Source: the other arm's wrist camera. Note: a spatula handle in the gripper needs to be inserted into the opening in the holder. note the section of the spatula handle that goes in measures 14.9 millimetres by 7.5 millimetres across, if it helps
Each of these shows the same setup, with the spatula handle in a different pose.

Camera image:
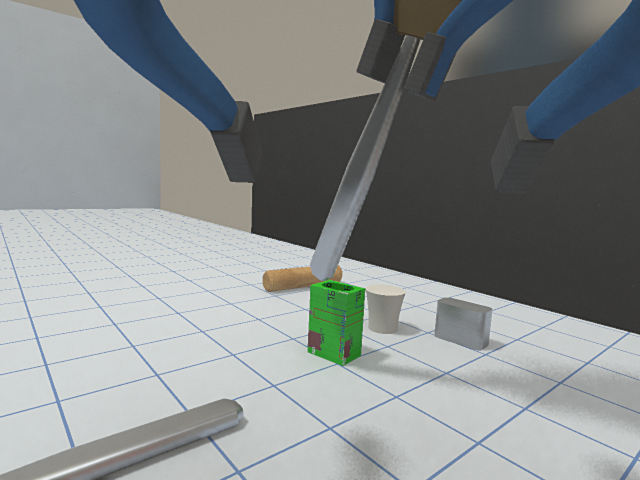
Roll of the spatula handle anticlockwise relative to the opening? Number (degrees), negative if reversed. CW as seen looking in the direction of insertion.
-3

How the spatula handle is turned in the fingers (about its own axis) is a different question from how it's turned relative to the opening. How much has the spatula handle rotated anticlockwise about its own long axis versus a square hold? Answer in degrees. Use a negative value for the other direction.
0

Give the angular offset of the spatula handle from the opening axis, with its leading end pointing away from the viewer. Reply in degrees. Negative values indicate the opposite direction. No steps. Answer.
13

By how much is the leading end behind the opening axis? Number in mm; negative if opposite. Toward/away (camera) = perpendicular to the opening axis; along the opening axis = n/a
-15.6

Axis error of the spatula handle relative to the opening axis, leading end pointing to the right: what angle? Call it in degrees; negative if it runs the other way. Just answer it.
-17

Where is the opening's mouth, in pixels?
[337, 286]

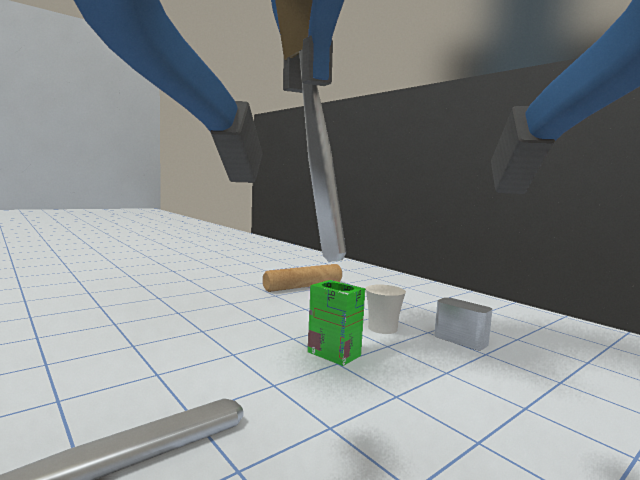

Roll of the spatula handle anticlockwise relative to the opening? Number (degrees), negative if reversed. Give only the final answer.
-1

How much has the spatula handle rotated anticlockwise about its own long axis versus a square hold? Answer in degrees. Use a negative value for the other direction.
24

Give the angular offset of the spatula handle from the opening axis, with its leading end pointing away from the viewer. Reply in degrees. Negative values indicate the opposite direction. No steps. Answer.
-8

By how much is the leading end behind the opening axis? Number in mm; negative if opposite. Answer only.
-0.6

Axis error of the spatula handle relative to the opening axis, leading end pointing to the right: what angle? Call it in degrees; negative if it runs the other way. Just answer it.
11

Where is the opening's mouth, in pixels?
[337, 286]

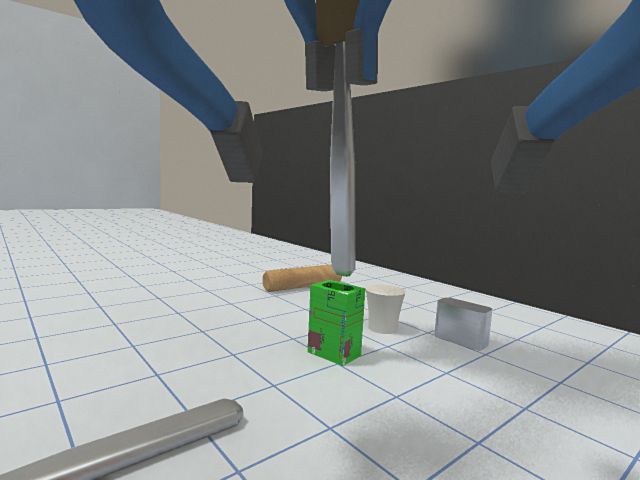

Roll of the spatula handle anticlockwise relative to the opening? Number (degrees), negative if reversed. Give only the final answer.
-2

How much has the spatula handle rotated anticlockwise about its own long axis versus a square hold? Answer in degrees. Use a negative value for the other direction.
5

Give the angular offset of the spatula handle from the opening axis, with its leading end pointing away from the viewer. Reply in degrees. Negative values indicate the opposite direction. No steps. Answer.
5

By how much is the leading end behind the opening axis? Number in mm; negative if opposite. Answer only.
-1.8

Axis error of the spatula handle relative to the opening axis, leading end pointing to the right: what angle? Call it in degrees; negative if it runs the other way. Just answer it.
4

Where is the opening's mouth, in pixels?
[337, 286]

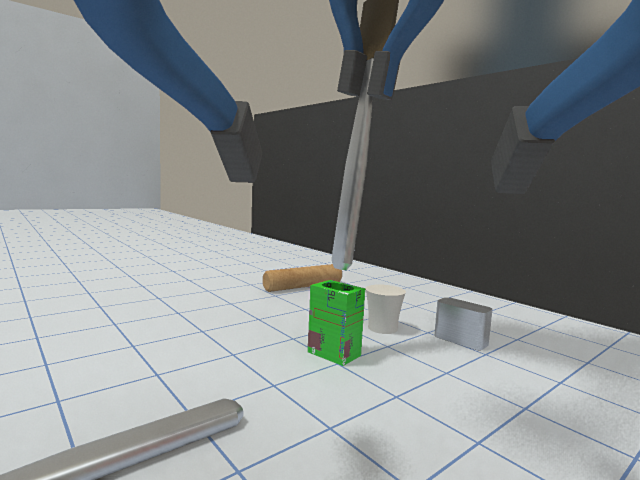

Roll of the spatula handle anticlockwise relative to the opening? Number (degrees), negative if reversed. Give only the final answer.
-19

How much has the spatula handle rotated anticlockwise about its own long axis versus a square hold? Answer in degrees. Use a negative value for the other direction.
-21

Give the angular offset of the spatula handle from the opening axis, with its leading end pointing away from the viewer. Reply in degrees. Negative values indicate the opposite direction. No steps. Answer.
-9

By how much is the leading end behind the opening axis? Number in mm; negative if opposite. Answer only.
1.0

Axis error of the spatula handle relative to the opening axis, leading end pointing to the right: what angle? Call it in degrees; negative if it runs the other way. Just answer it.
-5

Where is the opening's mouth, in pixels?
[337, 286]

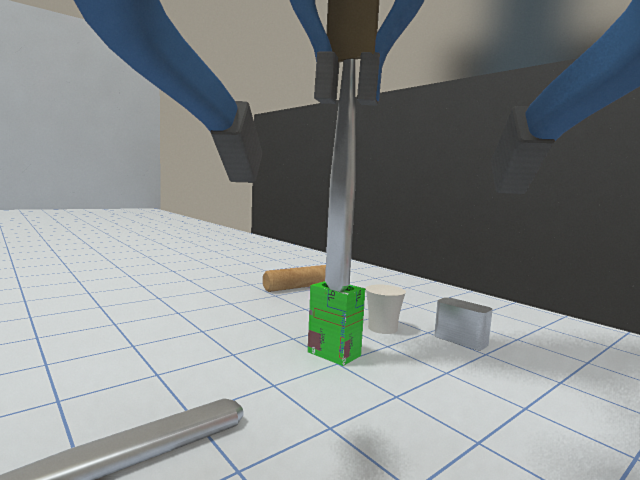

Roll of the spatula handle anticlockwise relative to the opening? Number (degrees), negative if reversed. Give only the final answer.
-1

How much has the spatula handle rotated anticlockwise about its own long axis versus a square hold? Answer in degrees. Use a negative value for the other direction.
-26

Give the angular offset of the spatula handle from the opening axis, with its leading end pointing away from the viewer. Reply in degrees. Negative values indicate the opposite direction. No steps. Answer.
0

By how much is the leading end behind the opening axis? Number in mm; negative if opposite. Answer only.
-7.2

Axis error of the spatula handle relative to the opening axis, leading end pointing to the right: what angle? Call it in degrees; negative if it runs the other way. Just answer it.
0

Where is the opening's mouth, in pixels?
[337, 286]

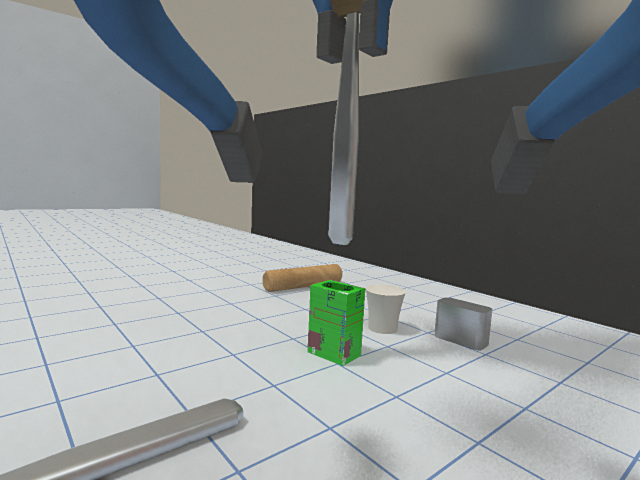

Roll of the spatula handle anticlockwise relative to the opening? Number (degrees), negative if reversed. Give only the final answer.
0

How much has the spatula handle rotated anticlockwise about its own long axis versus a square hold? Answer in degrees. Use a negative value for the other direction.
0

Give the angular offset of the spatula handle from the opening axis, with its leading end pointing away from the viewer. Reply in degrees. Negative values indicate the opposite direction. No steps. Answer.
0

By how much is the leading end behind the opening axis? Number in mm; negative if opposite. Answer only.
0.0

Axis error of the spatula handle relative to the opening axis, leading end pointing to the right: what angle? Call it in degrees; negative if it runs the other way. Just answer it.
0

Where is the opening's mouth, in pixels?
[337, 286]

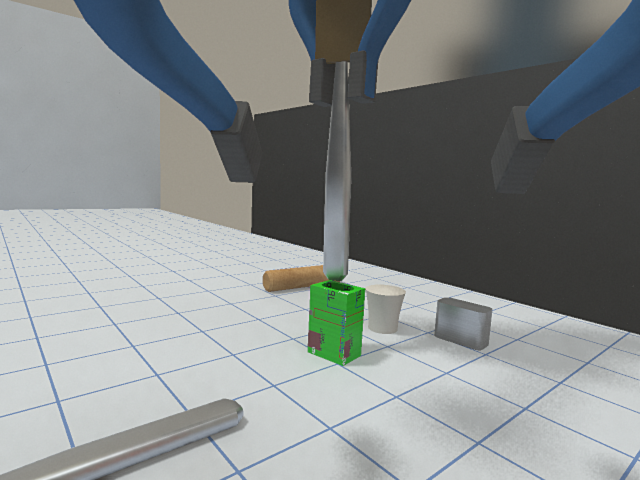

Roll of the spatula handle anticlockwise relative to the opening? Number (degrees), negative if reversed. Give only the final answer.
16

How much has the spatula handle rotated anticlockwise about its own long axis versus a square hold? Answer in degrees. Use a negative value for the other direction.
16

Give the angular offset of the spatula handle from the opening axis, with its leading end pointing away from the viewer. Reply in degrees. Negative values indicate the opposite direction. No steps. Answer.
1

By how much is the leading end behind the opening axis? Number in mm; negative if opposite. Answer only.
7.3

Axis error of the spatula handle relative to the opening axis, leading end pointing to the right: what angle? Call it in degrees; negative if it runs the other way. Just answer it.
1

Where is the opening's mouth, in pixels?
[337, 286]

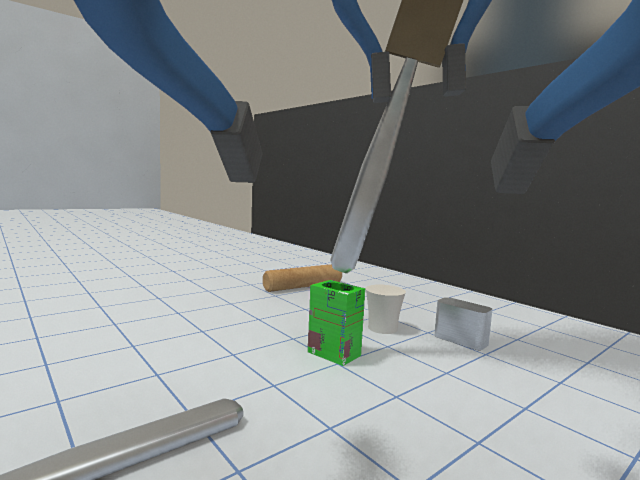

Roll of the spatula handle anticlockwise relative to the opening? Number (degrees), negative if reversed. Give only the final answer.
28

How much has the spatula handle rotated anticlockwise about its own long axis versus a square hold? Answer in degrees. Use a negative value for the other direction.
-4

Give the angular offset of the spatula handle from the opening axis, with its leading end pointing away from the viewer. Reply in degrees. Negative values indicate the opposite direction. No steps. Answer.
0

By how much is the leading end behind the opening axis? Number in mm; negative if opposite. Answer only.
3.4

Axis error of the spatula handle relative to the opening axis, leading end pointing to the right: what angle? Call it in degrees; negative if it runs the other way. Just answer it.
-15

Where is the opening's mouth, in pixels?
[337, 286]
